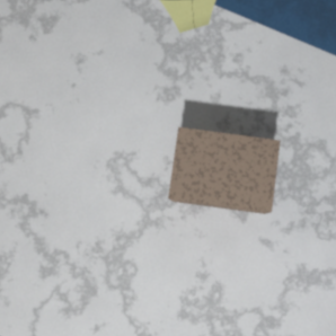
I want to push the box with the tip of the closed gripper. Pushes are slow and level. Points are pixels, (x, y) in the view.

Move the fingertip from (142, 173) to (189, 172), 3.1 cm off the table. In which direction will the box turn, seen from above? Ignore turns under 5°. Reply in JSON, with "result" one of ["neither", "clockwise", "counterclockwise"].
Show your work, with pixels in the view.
In the view, it goes mostly right.
The center of mass is at (223, 172).
The push's line passes through the center of mass.
Pushing right, through the center of mass, slides it with almost no turn.
Answer: {"result": "neither"}
